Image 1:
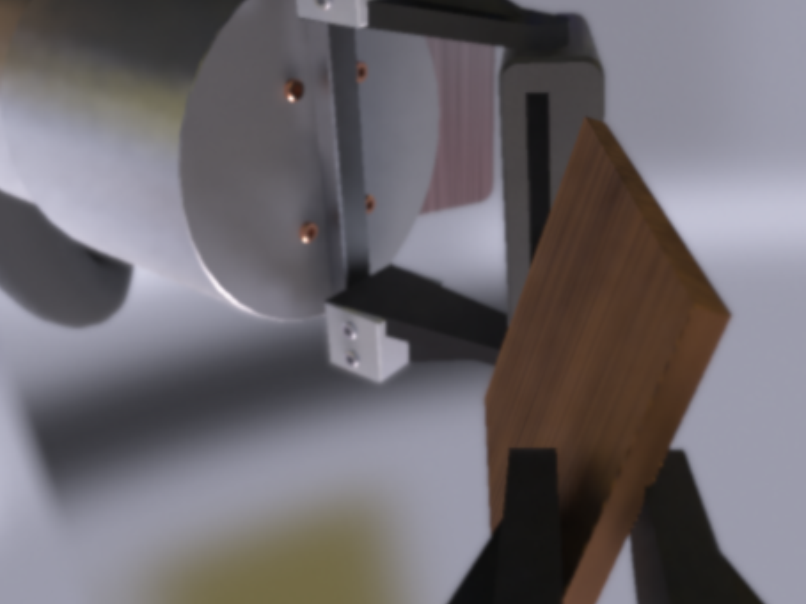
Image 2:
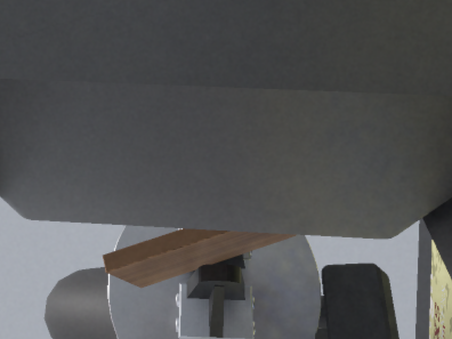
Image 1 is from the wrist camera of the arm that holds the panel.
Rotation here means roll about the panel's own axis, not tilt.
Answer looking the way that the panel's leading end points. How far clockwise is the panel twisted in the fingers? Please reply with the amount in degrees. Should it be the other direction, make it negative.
19
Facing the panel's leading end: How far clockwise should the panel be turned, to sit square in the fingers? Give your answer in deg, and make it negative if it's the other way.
19
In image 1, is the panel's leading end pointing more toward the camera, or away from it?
Away
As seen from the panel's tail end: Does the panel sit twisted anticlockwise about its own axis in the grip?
No
